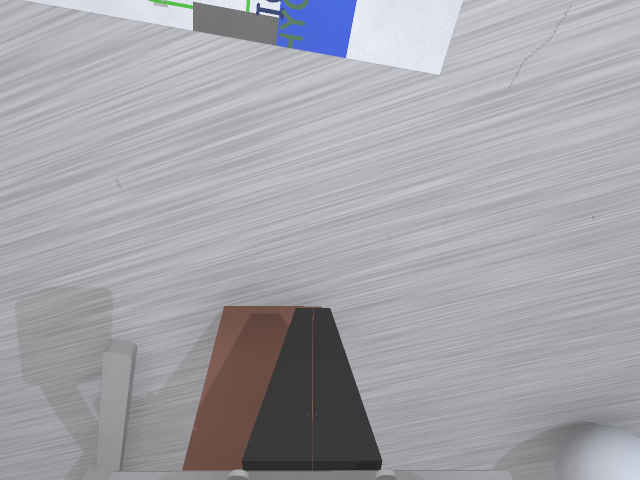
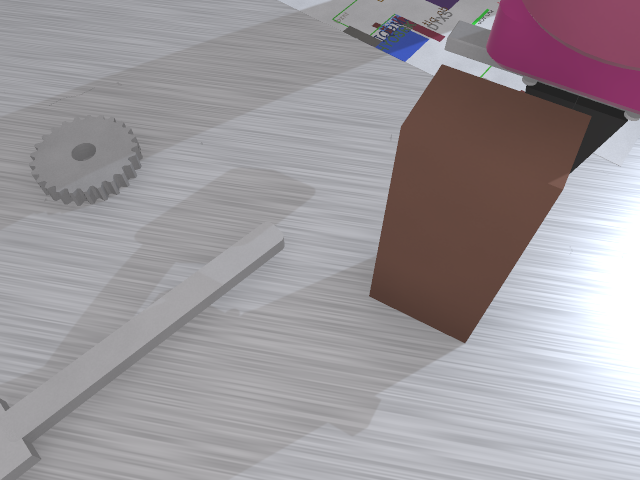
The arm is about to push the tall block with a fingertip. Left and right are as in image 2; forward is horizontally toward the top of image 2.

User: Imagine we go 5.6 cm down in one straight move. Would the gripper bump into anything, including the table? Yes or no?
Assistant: Yes
